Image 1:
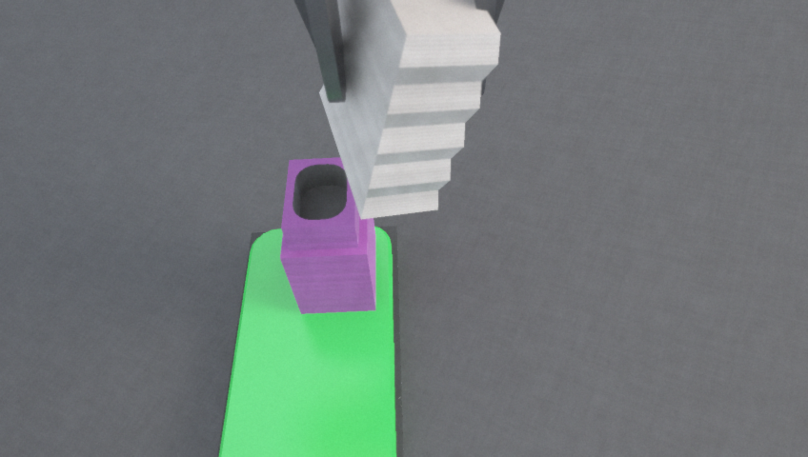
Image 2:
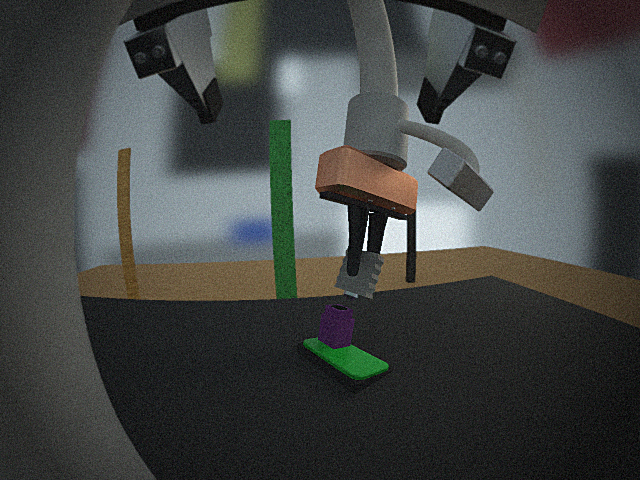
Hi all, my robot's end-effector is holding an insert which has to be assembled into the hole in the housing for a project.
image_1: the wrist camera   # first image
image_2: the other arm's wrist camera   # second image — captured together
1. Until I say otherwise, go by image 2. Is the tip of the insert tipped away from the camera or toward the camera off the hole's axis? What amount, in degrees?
toward, 10°
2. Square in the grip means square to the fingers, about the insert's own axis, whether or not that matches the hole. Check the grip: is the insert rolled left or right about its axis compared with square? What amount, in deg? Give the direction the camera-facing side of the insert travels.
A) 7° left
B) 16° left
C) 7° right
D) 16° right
D
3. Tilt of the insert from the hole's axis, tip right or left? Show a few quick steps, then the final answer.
Tip at (350, 300)
30 mm back along its center line: (359, 271)
If it were straight, that would be at (354, 270)
The difference has a component of 5.4 px right
At about 1.02 px/mm, that's 5.4 / 1.02 = 5.3 mm
Its back end leans asin(5.3 / 30) = 10° that way, so its tip points left
Final answer: left
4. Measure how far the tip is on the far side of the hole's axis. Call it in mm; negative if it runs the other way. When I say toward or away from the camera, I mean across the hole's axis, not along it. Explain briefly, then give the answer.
Image 2: tip at (350, 300), hole at (339, 307)
Image 1: tip at (369, 172), hole at (320, 190)
Let g be the gap along the axis, d the offset away from image 2's camera, and s the offset to the right in image 2
s ≈ 9.4 mm
In image 2 it looks 8.1 mm out along the axis: 0.97 g + 0.24 d = 8.1
In image 1 it looks 11.8 mm across the axis (right is positive): 0.84 d + 0.55 s = 11.8
Solving: g = 6.4 mm, d = 7.9 mm
Final answer: 7.9
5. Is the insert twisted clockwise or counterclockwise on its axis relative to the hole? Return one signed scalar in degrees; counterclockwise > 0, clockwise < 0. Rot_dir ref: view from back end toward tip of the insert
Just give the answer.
16
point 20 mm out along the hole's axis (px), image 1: (305, 129)
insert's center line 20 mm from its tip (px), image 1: (385, 107)
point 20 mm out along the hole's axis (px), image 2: (342, 287)
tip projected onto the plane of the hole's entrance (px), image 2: (349, 306)
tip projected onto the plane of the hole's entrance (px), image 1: (371, 190)
